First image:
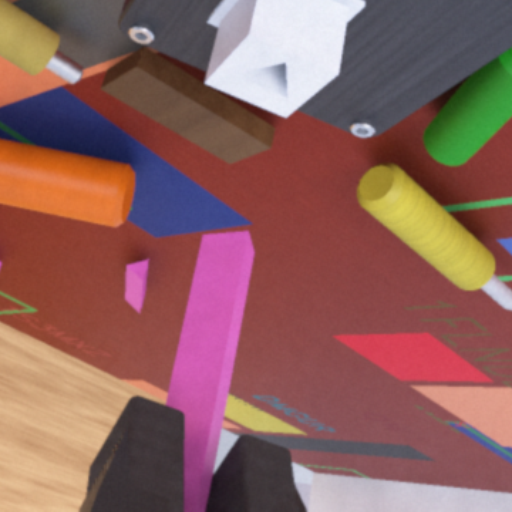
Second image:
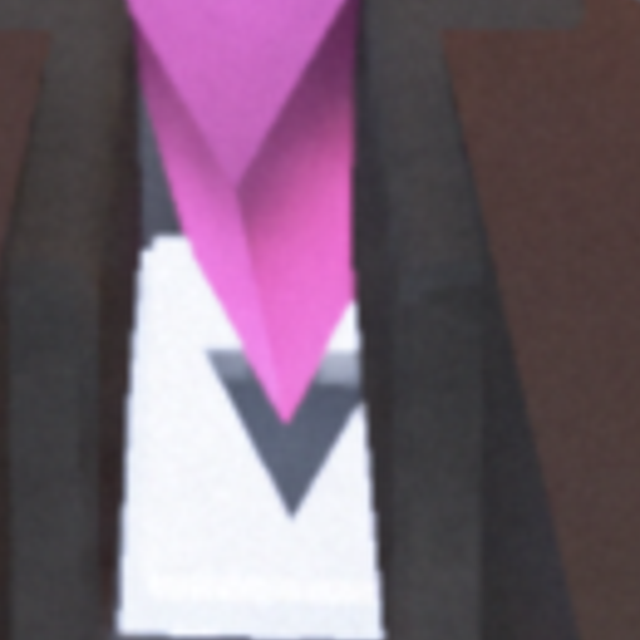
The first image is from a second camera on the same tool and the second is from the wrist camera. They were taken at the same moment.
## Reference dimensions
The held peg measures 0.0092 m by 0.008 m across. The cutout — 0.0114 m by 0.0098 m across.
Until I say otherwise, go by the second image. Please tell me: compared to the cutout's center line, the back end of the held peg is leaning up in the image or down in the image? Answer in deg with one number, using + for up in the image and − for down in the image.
2.3
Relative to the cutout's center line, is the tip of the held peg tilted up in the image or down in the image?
Down
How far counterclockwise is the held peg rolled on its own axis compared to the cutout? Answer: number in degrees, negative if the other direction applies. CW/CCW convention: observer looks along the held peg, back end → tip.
1.8
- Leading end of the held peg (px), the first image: [235, 239]
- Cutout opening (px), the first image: [268, 78]
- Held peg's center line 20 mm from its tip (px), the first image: [209, 366]
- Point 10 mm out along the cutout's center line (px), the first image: [258, 126]
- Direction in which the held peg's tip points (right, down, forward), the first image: [0.22, -0.85, 0.49]
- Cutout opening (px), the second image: [294, 406]
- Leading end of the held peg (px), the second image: [285, 312]
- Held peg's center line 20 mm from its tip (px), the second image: [266, 211]
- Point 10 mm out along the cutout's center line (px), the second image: [291, 379]
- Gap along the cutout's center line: 31.3 mm
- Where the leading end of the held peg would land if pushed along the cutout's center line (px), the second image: [294, 405]
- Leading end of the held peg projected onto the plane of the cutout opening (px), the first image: [268, 78]
